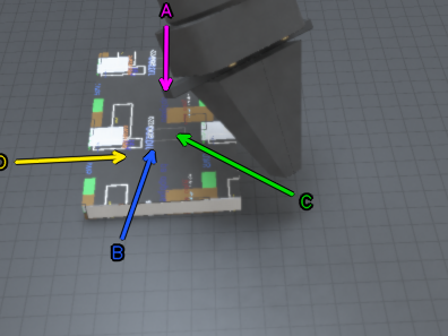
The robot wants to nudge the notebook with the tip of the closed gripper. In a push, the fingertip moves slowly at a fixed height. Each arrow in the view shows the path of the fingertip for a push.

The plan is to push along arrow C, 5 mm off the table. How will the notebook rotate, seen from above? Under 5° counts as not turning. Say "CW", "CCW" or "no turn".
CW
